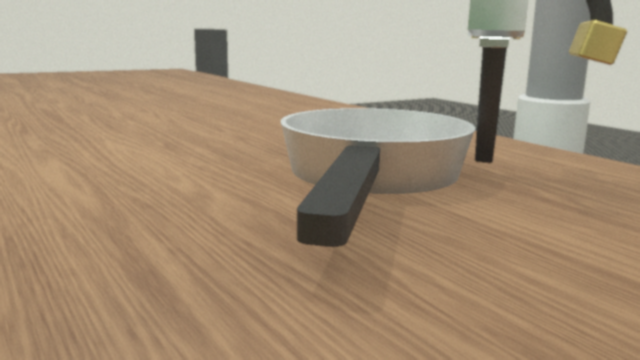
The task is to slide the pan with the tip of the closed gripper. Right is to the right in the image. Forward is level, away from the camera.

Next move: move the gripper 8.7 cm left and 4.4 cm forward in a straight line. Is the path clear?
No.
